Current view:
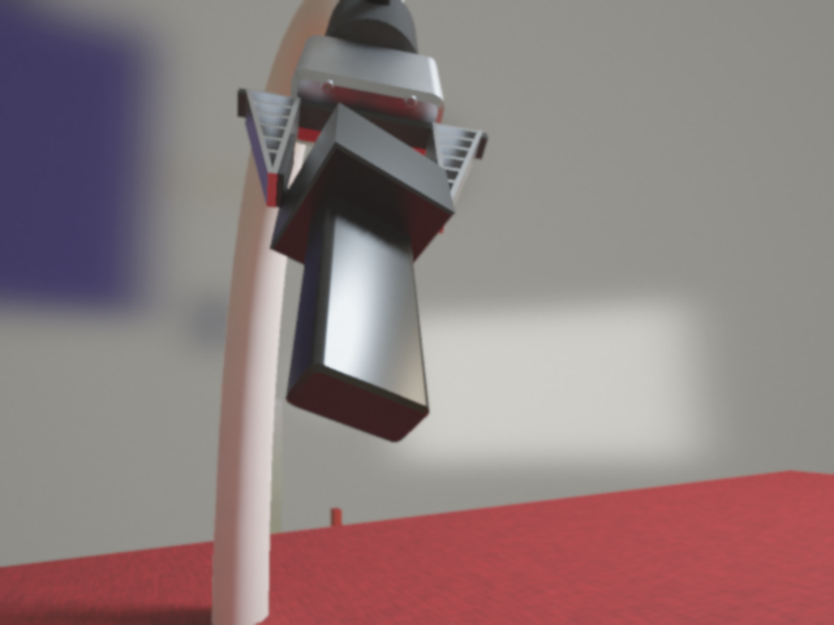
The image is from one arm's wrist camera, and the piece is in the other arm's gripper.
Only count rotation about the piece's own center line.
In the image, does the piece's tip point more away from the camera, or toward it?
Toward

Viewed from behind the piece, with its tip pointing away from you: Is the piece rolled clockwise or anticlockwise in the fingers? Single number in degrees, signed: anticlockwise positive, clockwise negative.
23

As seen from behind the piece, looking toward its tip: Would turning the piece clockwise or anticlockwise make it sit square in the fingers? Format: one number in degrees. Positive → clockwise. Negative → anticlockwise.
23
